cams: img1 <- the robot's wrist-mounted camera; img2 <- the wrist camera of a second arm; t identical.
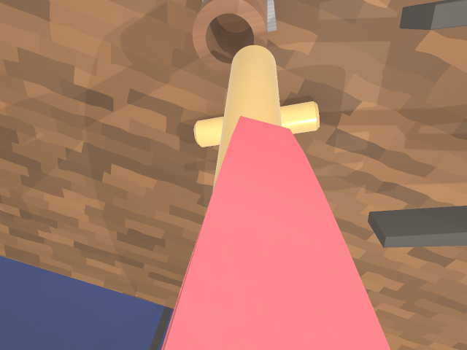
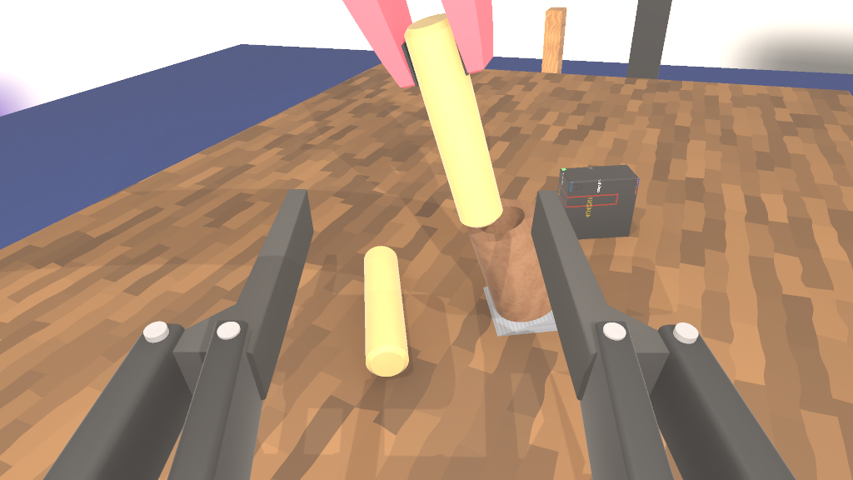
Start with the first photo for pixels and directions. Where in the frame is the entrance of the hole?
[229, 40]

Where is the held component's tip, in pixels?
[253, 65]

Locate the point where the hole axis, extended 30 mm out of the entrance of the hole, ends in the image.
[222, 77]

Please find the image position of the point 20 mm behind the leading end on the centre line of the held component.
[253, 90]

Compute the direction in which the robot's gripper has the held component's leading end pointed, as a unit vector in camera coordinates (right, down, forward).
[0.05, -0.73, 0.68]

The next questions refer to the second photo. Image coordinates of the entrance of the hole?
[501, 219]

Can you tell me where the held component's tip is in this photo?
[482, 217]

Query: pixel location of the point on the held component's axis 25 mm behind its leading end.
[468, 166]

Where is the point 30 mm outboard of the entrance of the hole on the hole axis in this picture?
[483, 161]

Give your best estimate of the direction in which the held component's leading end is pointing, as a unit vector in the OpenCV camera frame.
[0.28, 0.79, 0.55]

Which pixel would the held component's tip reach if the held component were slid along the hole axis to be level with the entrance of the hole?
[488, 236]

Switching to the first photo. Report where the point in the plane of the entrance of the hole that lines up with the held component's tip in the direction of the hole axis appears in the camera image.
[254, 54]

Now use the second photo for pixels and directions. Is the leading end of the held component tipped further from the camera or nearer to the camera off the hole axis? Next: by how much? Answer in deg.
1 degree further

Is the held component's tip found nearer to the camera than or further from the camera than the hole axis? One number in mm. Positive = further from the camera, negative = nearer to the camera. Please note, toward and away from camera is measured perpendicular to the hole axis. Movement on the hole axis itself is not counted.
-9.5

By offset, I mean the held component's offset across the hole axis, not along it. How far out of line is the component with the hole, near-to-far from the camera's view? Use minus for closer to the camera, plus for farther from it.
-9.5 mm

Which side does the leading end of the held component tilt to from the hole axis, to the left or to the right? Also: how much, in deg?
3 degrees left
